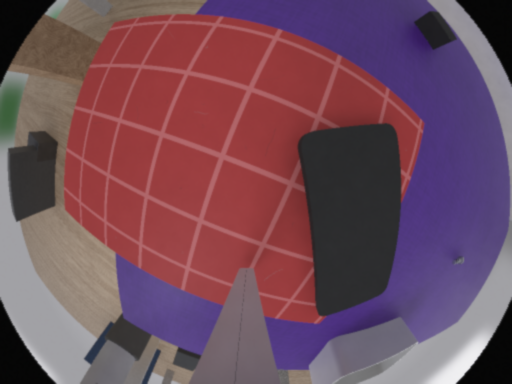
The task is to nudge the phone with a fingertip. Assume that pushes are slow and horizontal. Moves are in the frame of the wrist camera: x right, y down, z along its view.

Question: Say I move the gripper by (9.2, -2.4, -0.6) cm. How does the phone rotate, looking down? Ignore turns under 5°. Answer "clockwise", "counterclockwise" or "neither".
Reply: neither

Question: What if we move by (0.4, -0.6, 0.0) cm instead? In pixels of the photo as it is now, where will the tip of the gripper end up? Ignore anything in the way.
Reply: (252, 263)
